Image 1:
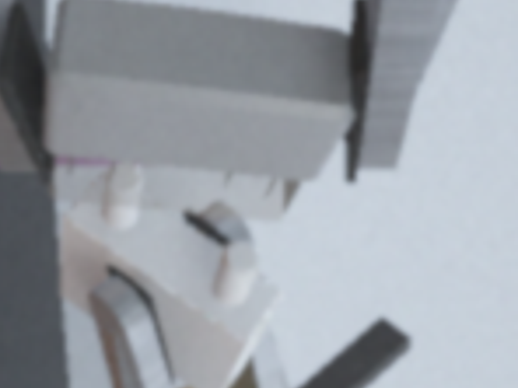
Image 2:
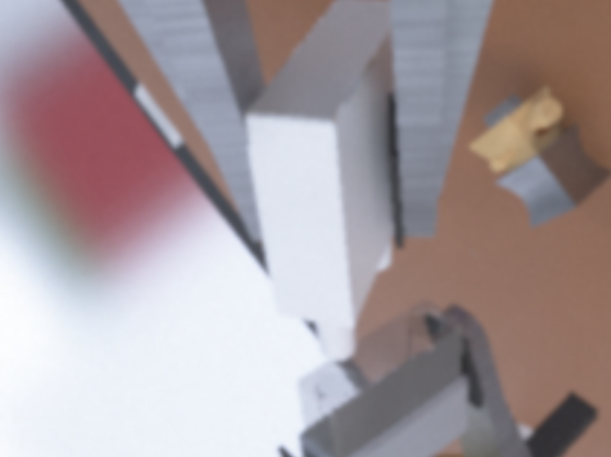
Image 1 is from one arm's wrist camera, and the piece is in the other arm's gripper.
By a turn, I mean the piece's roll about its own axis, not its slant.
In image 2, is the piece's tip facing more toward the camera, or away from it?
away
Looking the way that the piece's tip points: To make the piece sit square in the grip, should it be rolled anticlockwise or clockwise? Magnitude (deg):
14 deg anticlockwise
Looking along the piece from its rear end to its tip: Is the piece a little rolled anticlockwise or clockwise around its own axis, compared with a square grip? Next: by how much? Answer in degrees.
14 deg clockwise
